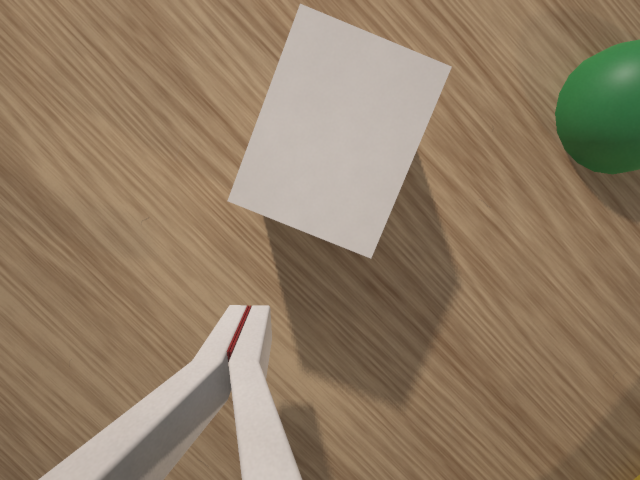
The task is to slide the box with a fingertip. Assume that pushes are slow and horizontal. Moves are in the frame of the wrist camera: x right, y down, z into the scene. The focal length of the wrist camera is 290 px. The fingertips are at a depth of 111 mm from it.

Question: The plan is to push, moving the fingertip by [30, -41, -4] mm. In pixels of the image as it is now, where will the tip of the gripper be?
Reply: [329, 215]

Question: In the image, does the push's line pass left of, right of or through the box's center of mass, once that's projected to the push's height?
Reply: Right of it

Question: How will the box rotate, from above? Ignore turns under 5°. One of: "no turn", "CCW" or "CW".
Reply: CCW

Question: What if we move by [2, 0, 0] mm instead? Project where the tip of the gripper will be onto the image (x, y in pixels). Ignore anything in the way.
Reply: [257, 322]

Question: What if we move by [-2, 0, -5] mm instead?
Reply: [242, 326]

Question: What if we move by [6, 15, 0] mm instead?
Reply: [266, 362]

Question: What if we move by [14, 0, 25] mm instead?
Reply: [293, 308]

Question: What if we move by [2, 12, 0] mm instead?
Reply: [255, 353]
